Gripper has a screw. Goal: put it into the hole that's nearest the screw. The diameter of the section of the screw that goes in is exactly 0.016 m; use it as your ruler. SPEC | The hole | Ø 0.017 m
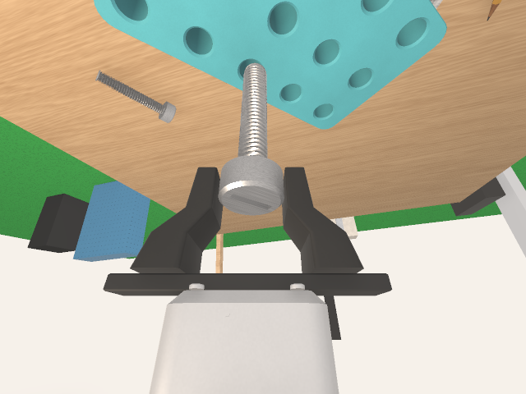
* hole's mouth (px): (250, 71)
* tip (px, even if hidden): (255, 73)
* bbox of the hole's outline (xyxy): [239, 60, 262, 81]
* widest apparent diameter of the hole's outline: 23 px
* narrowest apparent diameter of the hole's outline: 21 px
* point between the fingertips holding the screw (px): (252, 182)
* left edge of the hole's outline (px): (239, 72)
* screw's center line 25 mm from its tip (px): (254, 96)
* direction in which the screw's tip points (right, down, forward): [0.00, -0.86, 0.52]
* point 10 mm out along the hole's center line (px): (251, 81)
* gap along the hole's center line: 10.4 mm
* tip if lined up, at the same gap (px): (251, 81)
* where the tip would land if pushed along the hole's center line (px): (254, 64)
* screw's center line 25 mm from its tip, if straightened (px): (257, 99)

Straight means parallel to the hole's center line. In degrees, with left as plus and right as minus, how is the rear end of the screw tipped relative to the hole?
+3°

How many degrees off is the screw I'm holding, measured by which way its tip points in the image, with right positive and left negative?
3°

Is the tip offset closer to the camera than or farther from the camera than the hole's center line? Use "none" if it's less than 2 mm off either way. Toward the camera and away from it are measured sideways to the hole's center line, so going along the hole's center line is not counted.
closer

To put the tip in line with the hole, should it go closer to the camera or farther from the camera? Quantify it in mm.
5.8 mm farther

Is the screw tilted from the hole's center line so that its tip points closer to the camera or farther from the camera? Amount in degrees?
6° farther
